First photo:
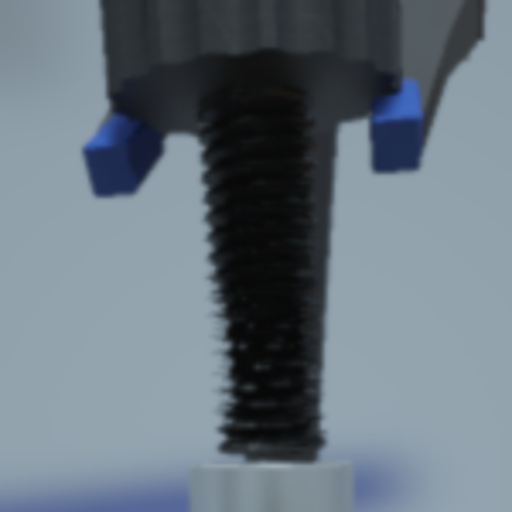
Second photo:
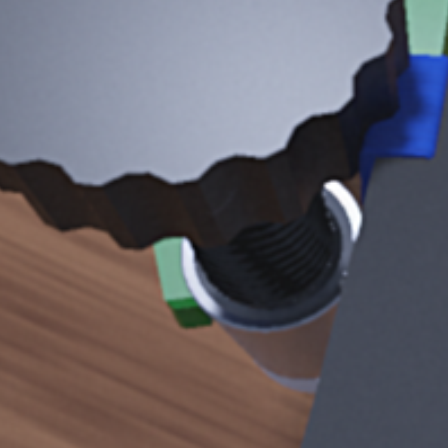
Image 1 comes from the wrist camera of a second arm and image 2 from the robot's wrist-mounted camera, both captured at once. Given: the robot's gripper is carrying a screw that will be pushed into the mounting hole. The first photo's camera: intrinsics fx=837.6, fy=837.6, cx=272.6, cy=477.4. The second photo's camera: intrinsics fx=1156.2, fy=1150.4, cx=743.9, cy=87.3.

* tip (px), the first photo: (272, 449)
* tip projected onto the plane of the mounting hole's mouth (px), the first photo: (272, 462)
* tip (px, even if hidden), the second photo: (270, 251)
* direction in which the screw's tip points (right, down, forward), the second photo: [-0.19, 0.51, 0.84]
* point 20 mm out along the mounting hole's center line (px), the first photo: (268, 346)
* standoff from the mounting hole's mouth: 2.3 mm
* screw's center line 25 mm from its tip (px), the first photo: (264, 303)
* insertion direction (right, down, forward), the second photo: [-0.18, 0.41, 0.89]
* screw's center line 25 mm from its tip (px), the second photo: (243, 182)
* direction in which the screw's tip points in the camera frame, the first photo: [0.05, 0.99, 0.14]

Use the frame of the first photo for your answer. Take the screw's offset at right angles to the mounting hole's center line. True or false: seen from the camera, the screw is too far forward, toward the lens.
False
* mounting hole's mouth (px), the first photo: (271, 462)
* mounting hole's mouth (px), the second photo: (274, 244)
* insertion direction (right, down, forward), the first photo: [0.02, 1.00, 0.04]

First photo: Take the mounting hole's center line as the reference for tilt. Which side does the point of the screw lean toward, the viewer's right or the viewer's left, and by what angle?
The viewer's right, 2°

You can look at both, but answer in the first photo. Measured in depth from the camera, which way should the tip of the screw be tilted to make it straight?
Toward the camera

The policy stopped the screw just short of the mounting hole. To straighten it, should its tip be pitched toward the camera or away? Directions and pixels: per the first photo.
Its tip should be pitched toward the camera.
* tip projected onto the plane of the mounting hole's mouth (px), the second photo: (273, 255)
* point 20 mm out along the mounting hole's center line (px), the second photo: (249, 204)
